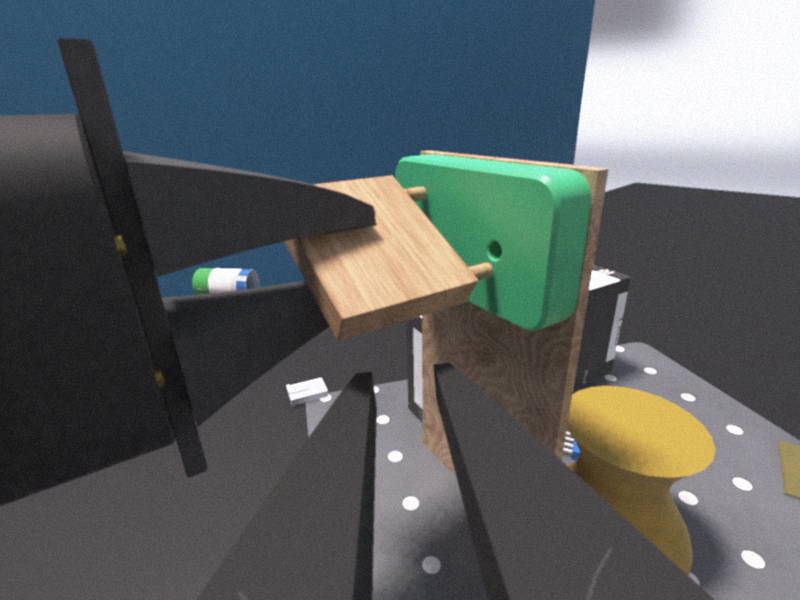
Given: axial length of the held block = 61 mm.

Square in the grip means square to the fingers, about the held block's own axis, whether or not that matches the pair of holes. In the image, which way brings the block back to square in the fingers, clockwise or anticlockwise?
anticlockwise
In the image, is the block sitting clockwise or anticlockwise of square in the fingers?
clockwise
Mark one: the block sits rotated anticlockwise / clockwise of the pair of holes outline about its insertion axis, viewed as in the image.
clockwise
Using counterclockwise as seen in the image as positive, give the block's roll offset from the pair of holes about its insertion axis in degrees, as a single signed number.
-28
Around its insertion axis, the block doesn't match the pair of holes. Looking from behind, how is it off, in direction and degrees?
Clockwise by 28°
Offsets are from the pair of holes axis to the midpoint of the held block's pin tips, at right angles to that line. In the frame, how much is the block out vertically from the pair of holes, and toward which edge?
2.7 mm, toward the top edge
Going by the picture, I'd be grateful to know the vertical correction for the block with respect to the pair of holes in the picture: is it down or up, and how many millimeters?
Down, 2.7 mm
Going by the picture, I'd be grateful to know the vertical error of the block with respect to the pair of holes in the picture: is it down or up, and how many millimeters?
Up, 2.7 mm
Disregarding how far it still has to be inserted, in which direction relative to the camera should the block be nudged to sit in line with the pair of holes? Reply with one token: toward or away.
away
